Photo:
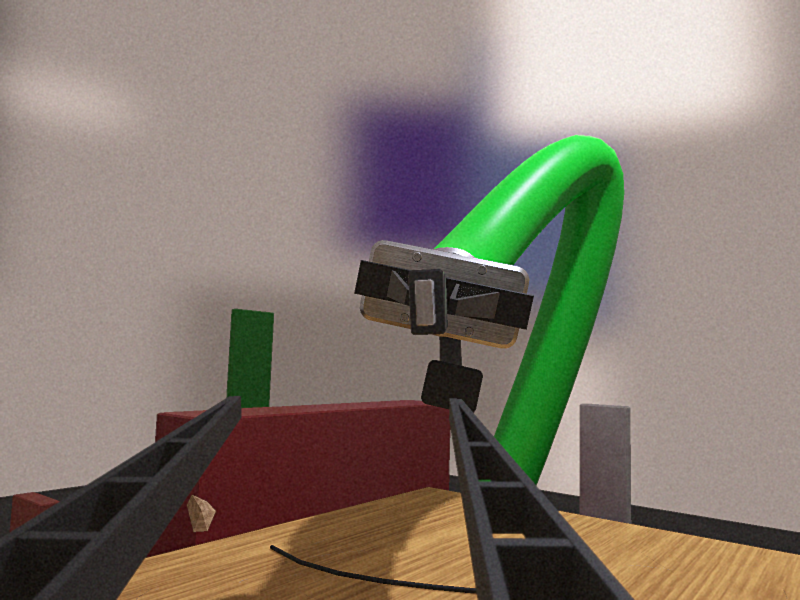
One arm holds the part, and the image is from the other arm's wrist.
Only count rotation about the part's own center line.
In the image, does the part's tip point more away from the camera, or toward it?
Toward
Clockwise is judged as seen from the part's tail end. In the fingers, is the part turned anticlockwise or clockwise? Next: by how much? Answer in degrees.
Clockwise, 14 degrees
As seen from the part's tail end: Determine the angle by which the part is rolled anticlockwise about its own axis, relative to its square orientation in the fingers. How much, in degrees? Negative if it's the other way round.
-14
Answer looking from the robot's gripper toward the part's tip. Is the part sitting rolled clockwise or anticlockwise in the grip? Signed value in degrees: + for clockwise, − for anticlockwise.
14
